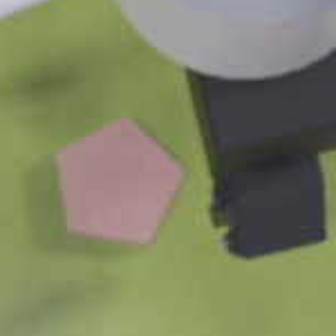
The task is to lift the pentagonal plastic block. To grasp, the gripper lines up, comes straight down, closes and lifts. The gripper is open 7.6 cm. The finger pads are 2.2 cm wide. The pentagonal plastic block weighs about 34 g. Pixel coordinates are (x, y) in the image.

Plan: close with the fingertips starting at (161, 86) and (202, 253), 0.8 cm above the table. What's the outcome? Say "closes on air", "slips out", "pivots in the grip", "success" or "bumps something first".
slips out
